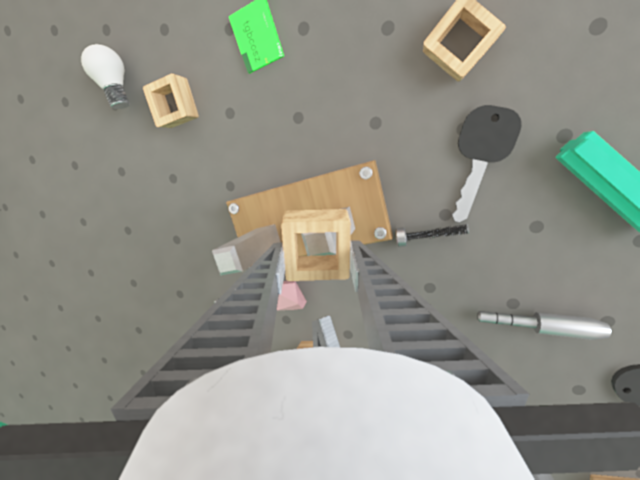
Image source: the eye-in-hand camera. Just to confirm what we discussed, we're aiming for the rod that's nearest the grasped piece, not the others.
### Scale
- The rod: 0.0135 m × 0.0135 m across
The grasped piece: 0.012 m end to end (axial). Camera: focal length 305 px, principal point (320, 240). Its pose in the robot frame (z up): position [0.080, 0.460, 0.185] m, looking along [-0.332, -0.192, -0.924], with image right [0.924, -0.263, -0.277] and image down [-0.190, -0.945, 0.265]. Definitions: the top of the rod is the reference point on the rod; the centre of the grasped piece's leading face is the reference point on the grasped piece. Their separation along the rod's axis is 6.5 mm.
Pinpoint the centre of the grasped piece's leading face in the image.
(316, 238)
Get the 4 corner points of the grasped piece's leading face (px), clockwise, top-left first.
(284, 210), (347, 208), (346, 263), (288, 265)
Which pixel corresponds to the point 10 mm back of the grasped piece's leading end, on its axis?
(316, 249)
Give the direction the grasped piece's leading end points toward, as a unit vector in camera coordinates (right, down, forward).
[-0.02, -0.43, 0.90]
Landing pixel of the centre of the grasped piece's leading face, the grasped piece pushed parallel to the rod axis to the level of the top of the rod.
(320, 234)
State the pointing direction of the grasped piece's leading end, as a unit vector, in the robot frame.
[-0.24, 0.24, -0.94]
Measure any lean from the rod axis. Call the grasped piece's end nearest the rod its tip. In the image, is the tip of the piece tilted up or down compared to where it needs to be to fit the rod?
up
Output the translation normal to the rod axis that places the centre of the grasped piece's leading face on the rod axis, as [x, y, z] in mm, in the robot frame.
[-2.9, -3.7, 0.0]
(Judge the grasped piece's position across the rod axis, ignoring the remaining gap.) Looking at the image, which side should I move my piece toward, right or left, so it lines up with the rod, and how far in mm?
Left, 1.8 mm
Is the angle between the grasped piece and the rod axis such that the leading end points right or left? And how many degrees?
Left, 17 degrees
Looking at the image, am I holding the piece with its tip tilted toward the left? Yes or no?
Yes
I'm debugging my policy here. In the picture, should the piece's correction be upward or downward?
Downward
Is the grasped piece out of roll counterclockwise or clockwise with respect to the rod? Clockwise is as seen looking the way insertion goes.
Clockwise
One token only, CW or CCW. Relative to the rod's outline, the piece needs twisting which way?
CCW
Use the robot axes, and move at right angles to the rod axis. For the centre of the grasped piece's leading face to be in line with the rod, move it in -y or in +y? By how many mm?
-y, 3.7 mm
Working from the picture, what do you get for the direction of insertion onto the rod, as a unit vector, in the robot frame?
[0.00, 0.00, -1.00]
